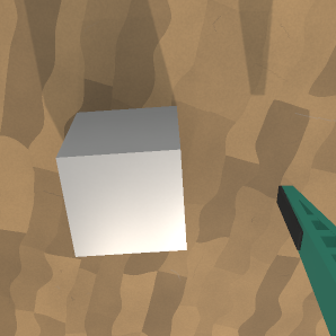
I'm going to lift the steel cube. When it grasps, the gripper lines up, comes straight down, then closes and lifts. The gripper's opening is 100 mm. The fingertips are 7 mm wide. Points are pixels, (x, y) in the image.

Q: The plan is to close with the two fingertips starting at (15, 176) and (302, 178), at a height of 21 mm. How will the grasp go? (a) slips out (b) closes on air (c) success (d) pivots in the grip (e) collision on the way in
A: c
